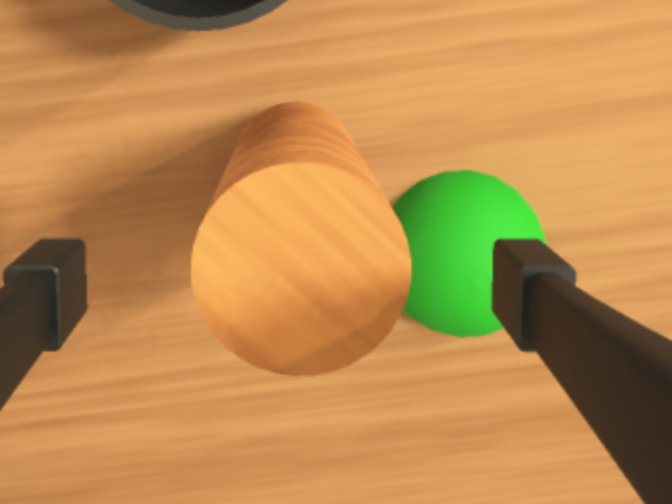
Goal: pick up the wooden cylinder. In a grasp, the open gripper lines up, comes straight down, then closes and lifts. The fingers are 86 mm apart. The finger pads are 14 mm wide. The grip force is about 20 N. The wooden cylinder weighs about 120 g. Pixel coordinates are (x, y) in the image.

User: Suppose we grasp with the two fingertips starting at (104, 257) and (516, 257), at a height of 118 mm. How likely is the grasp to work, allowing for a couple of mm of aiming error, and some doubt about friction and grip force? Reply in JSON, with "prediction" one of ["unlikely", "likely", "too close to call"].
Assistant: {"prediction": "too close to call"}
